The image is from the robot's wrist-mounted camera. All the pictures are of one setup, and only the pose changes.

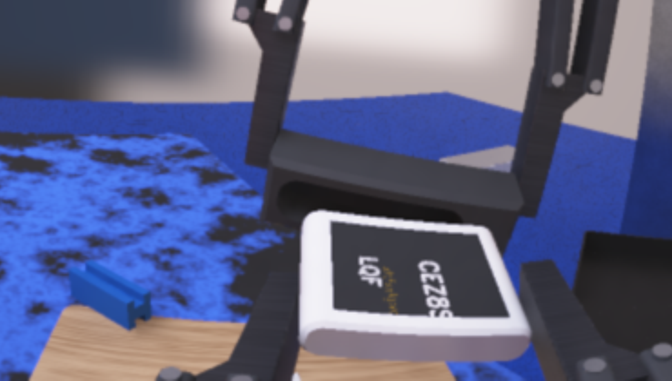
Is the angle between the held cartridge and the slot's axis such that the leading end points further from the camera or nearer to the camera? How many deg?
2° nearer
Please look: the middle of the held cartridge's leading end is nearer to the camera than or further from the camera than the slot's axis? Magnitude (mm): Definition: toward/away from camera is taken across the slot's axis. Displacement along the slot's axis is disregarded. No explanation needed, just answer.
3 mm nearer
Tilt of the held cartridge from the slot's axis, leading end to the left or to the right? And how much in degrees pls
7° left
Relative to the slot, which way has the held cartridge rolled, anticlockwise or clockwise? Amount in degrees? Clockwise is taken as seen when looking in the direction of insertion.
0°
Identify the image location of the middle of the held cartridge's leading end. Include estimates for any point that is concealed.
(398, 235)
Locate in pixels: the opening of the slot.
(370, 216)

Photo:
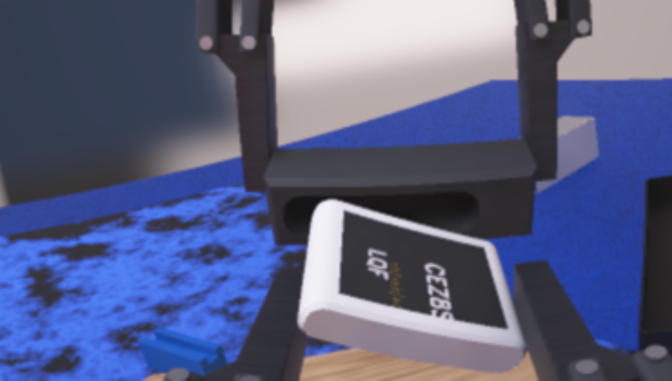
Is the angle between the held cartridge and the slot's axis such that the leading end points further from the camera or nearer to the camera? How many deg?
0°
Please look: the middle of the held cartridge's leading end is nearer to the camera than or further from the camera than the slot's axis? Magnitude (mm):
4 mm further
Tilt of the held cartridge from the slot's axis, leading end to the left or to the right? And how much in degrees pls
2° left
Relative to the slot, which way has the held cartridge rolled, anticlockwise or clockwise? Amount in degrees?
24° clockwise
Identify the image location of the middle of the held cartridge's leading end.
(406, 237)
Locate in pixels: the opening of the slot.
(380, 216)

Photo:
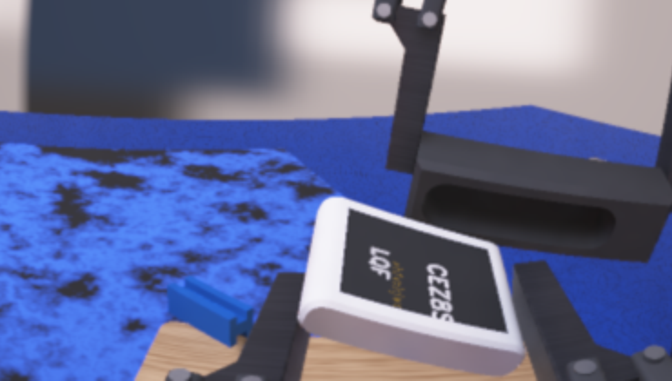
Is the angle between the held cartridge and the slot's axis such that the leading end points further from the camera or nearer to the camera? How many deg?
1° nearer
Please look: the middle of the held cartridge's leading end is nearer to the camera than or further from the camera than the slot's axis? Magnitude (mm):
4 mm further
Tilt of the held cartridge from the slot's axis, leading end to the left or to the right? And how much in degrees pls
9° left
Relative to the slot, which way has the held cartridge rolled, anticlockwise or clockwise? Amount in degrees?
13° clockwise
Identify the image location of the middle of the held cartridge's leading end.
(410, 236)
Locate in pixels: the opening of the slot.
(520, 219)

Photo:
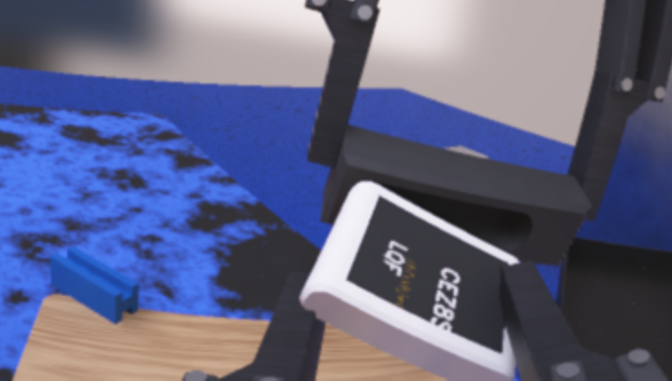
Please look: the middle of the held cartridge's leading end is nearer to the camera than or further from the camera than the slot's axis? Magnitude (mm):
1 mm further
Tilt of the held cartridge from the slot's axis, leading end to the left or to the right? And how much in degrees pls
14° right
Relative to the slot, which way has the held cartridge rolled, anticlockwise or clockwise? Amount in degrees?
12° clockwise
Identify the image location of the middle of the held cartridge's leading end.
(435, 233)
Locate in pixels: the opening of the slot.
(441, 219)

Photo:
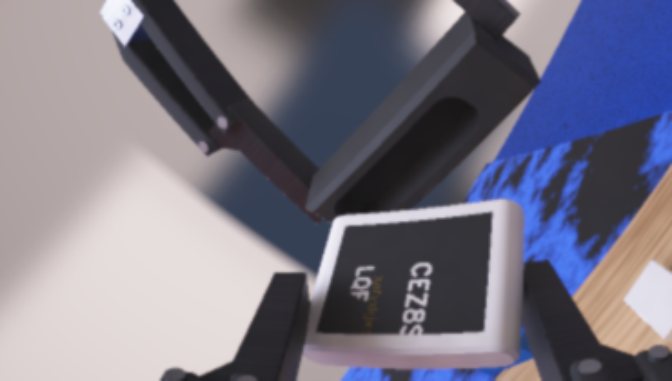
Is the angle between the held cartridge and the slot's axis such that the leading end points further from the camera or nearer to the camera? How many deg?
16° nearer
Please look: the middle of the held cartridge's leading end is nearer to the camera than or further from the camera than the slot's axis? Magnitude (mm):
7 mm further
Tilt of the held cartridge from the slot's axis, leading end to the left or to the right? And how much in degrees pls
8° right
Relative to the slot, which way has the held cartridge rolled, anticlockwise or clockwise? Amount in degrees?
31° clockwise
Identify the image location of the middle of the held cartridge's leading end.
(425, 219)
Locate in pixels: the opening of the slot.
(404, 169)

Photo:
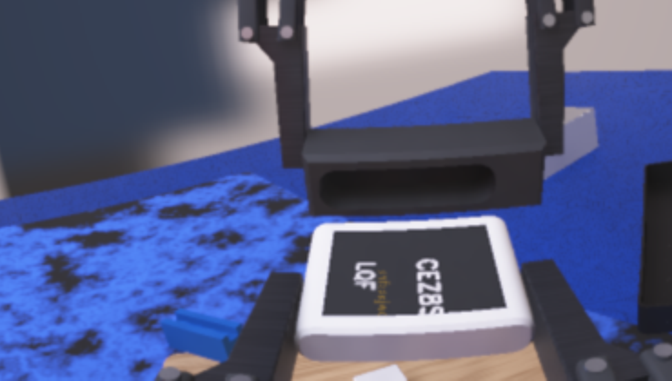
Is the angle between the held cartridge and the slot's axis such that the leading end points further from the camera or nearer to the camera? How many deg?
0°
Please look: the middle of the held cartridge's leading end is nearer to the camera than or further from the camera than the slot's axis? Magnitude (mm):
0 mm
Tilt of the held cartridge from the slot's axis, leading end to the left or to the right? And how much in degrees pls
0°
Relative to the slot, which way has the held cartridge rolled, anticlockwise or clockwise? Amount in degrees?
0°
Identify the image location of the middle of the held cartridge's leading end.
(410, 236)
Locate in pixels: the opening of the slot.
(407, 188)

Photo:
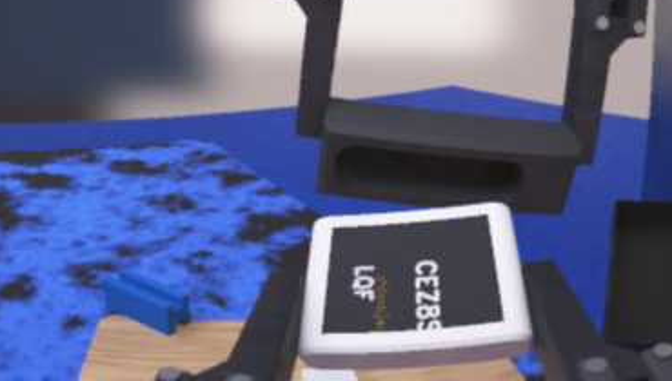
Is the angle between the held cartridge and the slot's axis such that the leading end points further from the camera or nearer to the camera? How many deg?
14° nearer
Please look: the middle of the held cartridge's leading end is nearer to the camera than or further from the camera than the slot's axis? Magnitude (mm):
6 mm further
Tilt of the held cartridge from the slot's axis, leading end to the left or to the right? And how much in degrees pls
2° right
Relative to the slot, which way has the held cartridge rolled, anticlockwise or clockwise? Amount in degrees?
16° anticlockwise
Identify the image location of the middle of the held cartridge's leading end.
(411, 223)
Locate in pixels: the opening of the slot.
(430, 176)

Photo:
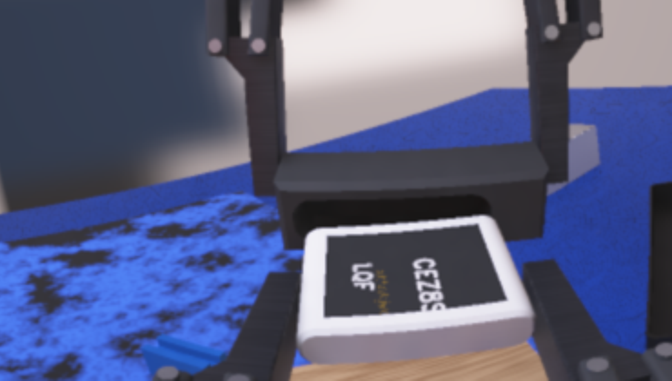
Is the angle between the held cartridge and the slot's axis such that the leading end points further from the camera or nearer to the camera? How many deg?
1° further
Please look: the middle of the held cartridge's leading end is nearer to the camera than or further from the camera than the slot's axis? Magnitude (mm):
5 mm further
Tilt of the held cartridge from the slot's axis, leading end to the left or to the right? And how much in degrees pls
4° left
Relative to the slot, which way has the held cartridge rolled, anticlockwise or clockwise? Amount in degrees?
0°
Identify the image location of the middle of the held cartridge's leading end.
(402, 239)
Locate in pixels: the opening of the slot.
(391, 220)
